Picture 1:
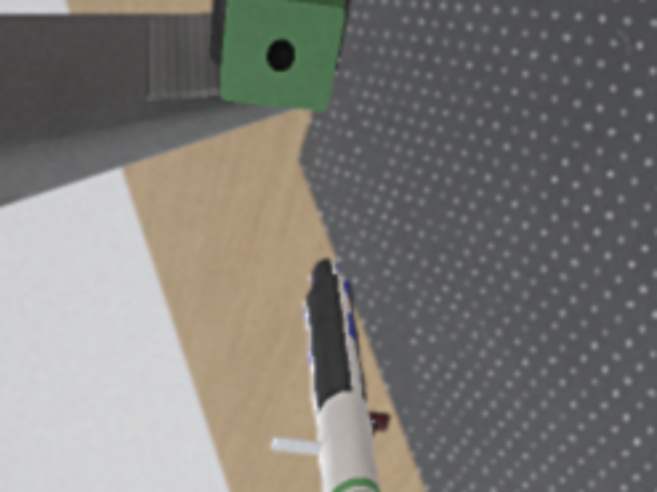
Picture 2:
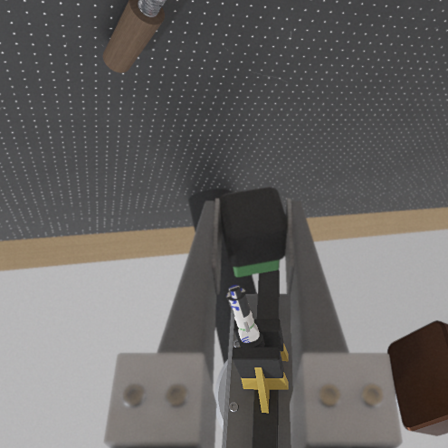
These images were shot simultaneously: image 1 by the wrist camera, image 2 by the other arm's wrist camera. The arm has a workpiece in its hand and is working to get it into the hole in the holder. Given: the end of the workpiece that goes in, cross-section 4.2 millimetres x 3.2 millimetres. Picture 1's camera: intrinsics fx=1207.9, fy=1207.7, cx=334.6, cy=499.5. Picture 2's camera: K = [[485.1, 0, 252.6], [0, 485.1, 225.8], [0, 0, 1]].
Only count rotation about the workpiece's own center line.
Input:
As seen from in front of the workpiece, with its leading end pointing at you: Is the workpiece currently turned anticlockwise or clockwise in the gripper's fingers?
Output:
anticlockwise

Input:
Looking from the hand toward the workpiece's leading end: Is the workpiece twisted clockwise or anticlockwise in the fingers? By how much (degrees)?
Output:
19° clockwise

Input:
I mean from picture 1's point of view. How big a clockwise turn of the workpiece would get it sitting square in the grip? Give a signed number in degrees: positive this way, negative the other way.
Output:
-19

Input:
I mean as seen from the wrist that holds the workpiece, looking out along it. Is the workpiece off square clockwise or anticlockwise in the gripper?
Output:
clockwise

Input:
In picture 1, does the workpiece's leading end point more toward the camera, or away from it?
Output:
away

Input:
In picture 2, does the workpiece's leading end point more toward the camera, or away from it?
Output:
toward
